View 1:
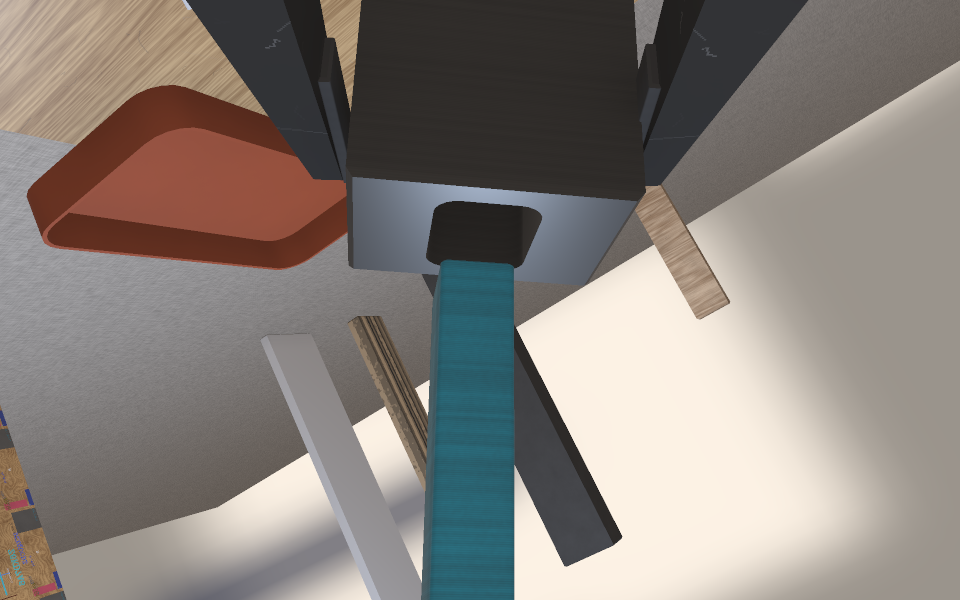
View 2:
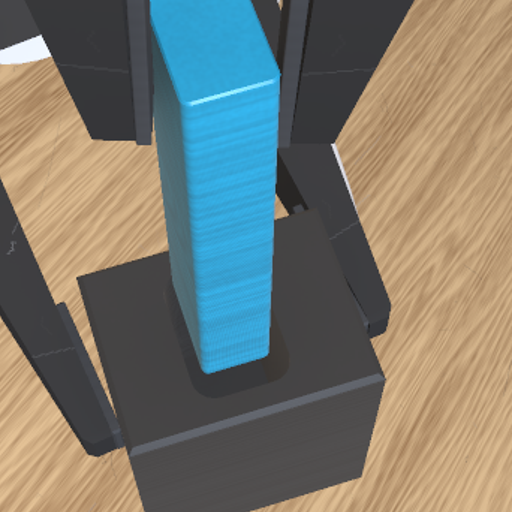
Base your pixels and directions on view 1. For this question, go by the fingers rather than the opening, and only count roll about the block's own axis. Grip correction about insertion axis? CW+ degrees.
+18.0°
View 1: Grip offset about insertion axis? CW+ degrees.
-18.0°
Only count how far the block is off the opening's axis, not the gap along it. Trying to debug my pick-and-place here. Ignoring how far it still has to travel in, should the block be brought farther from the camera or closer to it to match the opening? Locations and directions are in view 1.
Closer
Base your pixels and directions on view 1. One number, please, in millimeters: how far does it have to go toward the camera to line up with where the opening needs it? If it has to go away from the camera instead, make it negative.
+1.4 mm
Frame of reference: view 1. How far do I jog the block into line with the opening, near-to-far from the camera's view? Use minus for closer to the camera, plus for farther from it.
-1.4 mm
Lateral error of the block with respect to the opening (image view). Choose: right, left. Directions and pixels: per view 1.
Left
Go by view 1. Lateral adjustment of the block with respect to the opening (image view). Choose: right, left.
Right
